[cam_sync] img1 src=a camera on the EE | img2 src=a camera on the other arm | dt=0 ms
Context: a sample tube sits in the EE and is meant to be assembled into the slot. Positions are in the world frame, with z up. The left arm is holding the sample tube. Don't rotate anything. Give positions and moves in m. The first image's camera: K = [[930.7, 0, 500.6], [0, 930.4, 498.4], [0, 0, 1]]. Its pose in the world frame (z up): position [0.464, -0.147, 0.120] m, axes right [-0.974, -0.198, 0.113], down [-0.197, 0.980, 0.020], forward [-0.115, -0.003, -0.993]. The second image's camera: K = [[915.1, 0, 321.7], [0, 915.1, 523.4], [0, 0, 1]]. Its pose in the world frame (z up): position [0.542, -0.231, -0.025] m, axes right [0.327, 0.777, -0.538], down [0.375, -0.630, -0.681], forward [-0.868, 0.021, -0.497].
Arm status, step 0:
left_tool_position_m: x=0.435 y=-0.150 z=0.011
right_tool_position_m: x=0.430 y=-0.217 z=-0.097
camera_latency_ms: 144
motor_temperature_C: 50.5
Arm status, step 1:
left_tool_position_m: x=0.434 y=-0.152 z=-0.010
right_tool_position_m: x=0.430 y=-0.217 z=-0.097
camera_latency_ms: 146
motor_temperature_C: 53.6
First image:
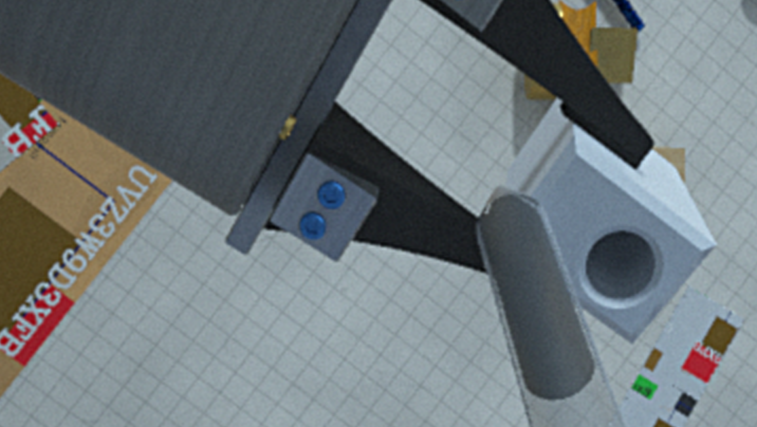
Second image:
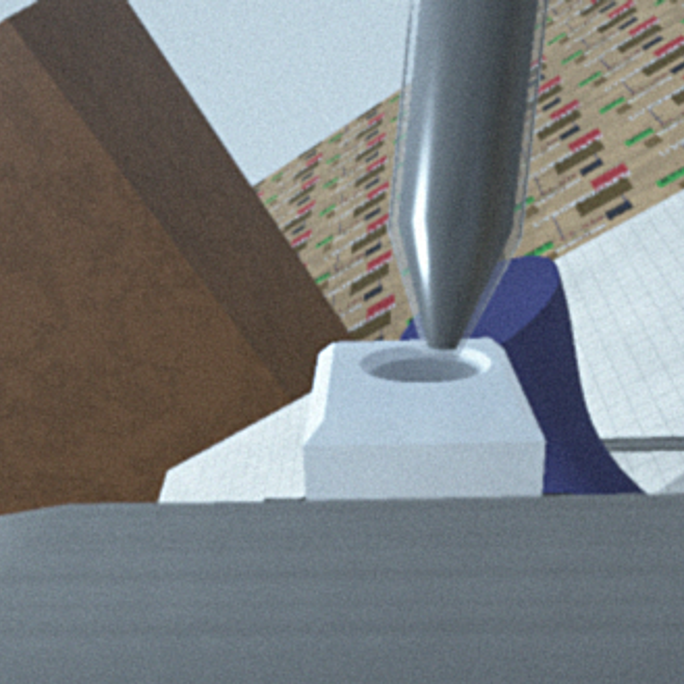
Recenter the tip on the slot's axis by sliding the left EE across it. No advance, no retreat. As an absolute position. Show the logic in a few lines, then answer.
Now at x=0.434 y=-0.152 z=-0.010
Move by x=-0.029 y=0.011 z=-0.005
x: 0.434 - 0.029 = 0.405
y: -0.152 + 0.011 = -0.141
z: -0.010 - 0.005 = -0.015
Final answer: x=0.405 y=-0.141 z=-0.015

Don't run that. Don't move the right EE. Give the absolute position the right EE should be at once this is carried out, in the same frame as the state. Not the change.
x=0.430 y=-0.217 z=-0.097
